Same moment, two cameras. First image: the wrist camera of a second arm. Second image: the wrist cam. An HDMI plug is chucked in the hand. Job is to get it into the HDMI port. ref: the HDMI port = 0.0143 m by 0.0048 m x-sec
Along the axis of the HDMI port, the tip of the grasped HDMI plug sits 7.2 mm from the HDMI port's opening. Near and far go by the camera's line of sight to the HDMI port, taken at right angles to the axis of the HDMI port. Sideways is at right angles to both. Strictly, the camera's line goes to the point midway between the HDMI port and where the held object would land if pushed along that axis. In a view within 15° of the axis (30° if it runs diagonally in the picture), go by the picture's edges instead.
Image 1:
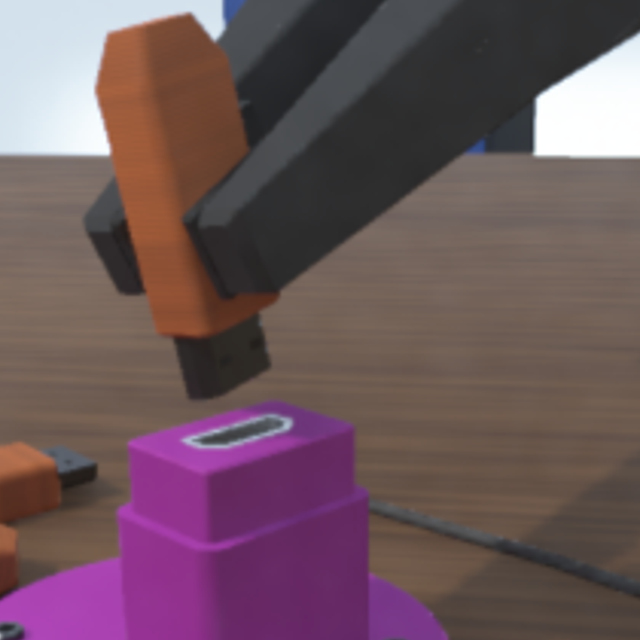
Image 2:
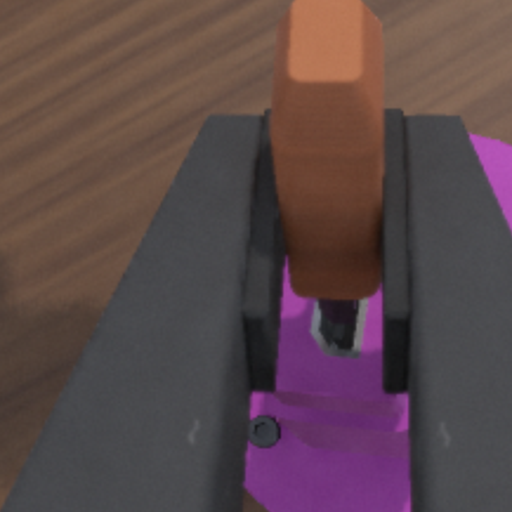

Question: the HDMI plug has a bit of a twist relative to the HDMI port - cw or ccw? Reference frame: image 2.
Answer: ccw
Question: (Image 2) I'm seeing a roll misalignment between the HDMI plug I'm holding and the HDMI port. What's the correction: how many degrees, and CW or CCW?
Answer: 8.7° CW
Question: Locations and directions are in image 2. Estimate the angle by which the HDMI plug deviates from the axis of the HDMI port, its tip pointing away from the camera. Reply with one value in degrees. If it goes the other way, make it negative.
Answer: -3.9
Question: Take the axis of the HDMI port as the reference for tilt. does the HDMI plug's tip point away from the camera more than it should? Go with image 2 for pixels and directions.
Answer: no
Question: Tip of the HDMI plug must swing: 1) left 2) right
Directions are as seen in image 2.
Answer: 2
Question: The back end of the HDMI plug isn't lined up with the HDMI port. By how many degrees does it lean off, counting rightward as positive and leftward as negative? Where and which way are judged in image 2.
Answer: +10.5°
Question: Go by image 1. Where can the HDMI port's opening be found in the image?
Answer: (242, 432)
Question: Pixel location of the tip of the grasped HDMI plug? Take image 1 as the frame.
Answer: (235, 381)
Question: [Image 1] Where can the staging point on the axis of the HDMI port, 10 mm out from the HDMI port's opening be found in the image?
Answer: (240, 361)
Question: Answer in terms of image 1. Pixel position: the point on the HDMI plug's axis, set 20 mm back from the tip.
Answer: (200, 236)
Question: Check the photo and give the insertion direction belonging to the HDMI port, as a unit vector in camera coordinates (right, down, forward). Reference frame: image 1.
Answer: [0.02, 0.93, 0.35]
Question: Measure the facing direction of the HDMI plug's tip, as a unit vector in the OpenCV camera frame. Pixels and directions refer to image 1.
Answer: [0.21, 0.91, 0.37]
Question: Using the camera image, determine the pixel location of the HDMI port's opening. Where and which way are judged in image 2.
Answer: (342, 296)
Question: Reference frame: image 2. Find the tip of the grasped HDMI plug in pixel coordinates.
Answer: (337, 274)
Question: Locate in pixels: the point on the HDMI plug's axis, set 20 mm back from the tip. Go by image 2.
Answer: (333, 191)
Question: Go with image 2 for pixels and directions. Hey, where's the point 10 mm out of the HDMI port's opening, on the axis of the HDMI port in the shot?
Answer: (329, 271)
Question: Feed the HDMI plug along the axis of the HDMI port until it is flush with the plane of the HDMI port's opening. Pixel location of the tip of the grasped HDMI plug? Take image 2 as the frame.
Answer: (346, 292)
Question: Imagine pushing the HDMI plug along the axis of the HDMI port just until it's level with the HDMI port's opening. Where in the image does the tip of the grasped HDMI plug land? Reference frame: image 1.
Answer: (237, 432)
